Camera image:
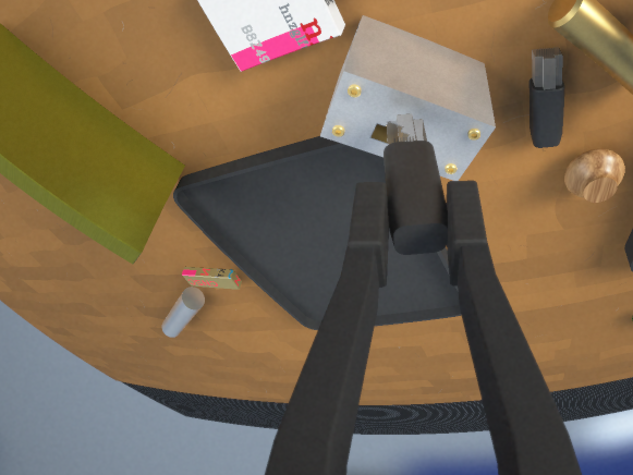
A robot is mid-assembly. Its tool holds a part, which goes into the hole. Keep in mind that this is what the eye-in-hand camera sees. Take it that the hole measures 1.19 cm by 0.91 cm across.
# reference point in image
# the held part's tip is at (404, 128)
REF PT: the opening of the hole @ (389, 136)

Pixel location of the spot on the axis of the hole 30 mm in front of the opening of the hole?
(381, 200)

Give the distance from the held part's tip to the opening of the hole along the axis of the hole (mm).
8

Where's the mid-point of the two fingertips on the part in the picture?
(416, 204)

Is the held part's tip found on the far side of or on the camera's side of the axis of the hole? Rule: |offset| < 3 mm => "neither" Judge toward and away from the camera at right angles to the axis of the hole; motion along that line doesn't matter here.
camera's side

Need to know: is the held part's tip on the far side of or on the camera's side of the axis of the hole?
camera's side

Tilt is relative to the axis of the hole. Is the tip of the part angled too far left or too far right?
Too far left

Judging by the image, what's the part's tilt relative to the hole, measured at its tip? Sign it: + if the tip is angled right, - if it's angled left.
-7°

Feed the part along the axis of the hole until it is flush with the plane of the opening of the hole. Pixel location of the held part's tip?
(405, 114)

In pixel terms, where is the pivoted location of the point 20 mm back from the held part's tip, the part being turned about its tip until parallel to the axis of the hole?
(401, 171)

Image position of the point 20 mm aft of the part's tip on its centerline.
(410, 167)

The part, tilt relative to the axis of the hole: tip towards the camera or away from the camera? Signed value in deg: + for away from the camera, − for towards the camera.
5

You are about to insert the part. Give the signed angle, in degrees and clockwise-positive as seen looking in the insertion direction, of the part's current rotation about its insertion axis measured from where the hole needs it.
-24°

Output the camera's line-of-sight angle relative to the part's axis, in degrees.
34
